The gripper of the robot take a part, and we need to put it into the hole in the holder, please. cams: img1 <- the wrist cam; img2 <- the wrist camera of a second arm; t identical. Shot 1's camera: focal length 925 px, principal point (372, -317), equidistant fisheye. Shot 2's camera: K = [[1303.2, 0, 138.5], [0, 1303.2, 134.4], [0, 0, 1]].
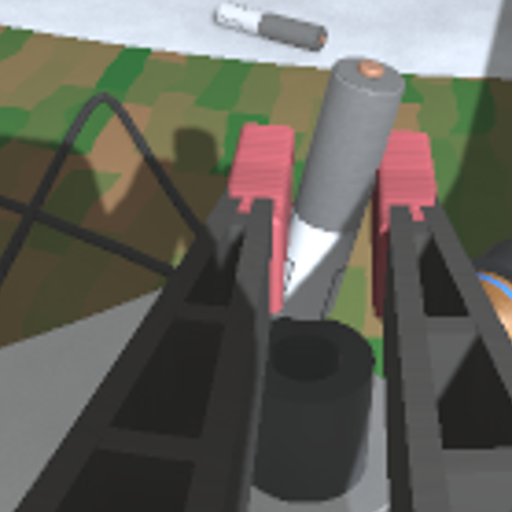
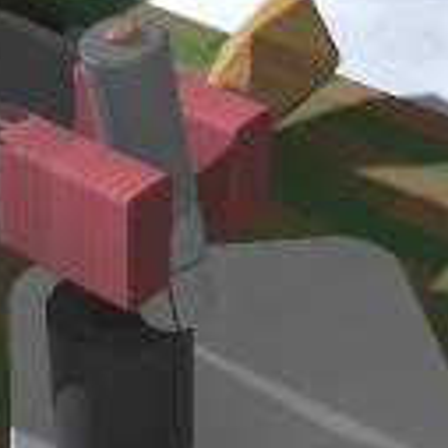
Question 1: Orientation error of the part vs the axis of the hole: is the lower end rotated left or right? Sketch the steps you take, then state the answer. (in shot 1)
Lower end at (300, 300)
30 mm back along its center line: (345, 154)
If it were straight, that would be at (304, 147)
The difference has a component of 40.9 px right
At about 7.0 px/mm, that's 40.9 / 7.0 = 5.8 mm
Its back end leans asin(5.8 / 30) = 11° that way, so its lower end points left
So: Left
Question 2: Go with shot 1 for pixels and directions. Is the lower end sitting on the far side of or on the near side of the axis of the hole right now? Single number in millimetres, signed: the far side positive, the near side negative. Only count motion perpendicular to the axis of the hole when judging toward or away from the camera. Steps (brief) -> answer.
Shot 1: lower end at (300, 300), hole at (305, 357)
Shot 2: lower end at (177, 304), hole at (119, 305)
Let g be the gap along the axis, d the offset away from shot 1's camera, and s the offset to the right in shot 1
s ≈ -0.9 mm
In shot 1 it looks 9.4 mm out along the axis: 0.72 g + 0.69 d = 9.4
In shot 2 it looks -0.2 mm out along the axis: 0.8 g - 0.39 d - 0.46 s = -0.2
Solving: g = 3.9 mm, d = 9.6 mm
So: 9.6
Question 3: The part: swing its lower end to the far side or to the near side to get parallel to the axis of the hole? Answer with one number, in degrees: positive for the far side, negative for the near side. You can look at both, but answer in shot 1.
-1
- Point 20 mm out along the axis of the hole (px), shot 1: (308, 260)
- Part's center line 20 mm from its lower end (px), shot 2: (154, 193)
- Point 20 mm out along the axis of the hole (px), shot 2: (114, 184)
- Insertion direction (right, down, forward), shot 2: [0.02, 0.87, 0.50]
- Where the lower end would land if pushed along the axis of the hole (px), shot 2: (177, 327)
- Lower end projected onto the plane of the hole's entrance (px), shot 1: (300, 318)
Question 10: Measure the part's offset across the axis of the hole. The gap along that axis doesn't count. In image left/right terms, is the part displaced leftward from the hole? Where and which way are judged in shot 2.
No
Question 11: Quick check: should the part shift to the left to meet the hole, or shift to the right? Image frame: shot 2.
It should shift to the left.
